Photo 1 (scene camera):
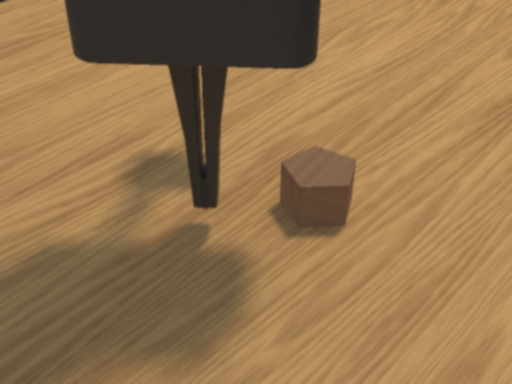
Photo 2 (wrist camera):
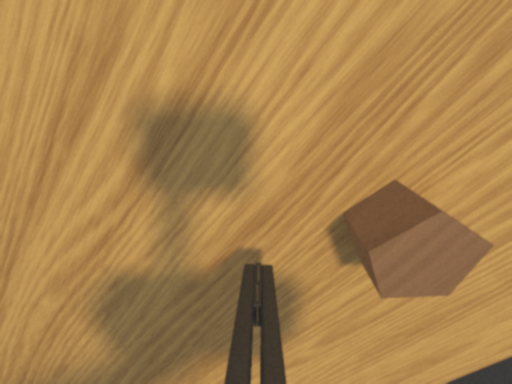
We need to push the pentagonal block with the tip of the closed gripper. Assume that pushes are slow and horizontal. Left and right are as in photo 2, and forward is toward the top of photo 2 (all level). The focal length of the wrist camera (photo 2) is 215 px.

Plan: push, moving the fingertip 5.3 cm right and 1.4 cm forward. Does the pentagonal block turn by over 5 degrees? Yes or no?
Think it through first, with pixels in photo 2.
The push goes from (258, 272) to (374, 252).
In photo 2, it goes mostly right.
The center of mass is at (403, 239). Projected to the push's height, it's at (406, 242).
The push's line passes through the center of mass.
Pushing right, through the center of mass, slides it with almost no turn.
Answer: No

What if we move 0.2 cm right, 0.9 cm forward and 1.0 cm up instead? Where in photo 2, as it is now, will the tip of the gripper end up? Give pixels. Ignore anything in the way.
(261, 275)
